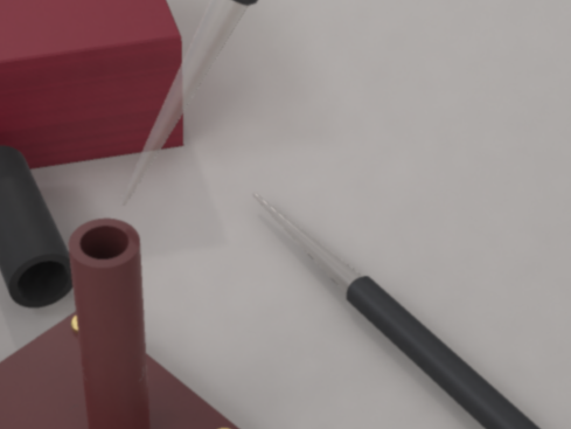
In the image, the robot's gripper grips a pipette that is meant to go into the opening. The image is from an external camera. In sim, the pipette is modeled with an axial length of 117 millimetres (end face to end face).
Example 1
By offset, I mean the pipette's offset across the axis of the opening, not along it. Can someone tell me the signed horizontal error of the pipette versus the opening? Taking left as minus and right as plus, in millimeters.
+4.1 mm
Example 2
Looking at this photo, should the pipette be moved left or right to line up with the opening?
It should be moved left.
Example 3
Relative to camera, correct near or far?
Near
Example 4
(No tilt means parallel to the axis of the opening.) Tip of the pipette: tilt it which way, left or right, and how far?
29° to the right
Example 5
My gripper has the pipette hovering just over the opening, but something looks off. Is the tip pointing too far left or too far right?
Too far left.
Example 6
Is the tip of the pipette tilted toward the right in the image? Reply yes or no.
no
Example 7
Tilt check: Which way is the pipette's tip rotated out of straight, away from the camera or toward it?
The tip is rotated 15° toward the camera.
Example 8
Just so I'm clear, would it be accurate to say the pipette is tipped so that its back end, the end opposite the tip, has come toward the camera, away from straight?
No
